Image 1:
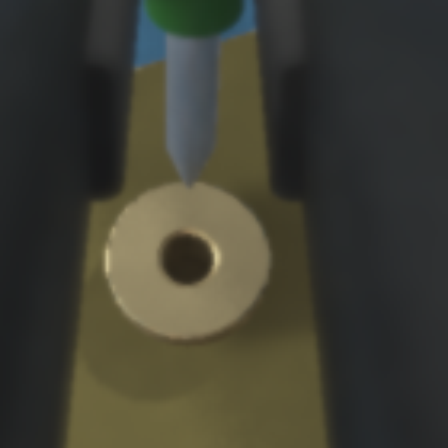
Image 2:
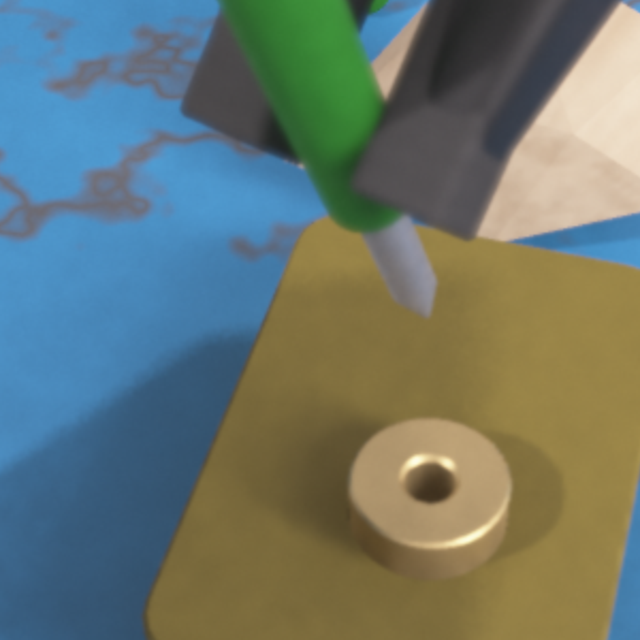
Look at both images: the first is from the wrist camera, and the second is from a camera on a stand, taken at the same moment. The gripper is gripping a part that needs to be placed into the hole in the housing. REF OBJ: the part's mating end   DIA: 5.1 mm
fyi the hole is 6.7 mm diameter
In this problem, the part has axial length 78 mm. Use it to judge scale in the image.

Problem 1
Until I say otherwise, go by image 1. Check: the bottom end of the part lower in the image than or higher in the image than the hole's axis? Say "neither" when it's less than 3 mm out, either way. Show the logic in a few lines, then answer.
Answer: Tip at x=189, y=185, hole at x=187, y=258
Gap along the axis ≈ 31.8 mm
Pushed straight in, it lands at x=193, y=246
Its miss has a component of 11.9 px toward the top of the picture
Scale that way ≈ 7.59 px/mm
Offset = 11.9 / 7.59 = 1.6 mm
So: neither
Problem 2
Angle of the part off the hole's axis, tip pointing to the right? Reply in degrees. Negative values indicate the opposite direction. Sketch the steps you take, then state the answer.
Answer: Tip at x=189, y=185
20 mm back along its center line: x=192, y=61
If it were straight, that would be at x=185, y=131
The difference has a component of 6.7 px to the right
At about 10.77 px/mm, that's 6.7 / 10.77 = 0.6 mm
Its upper end leans asin(0.6 / 20) = 2° that way, so its tip points to the left
So: -2
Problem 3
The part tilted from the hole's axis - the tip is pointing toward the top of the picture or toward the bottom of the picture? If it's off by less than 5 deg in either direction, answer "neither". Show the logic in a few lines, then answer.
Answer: Tip at x=189, y=185
20 mm back along its center line: x=192, y=61
If it were straight, that would be at x=185, y=131
The difference has a component of 74.5 px toward the top of the picture
At about 10.1 px/mm, that's 74.5 / 10.1 = 7.4 mm
Its upper end leans asin(7.4 / 20) = 22° that way, so its tip points toward the bottom of the picture
So: Down
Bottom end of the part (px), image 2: x=426, y=314
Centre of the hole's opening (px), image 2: x=430, y=479
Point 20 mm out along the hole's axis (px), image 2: x=435, y=377
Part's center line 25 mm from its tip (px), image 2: x=377, y=207
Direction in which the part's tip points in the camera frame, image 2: [0.21, 0.36, 0.91]
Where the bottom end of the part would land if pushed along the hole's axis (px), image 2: x=418, y=484
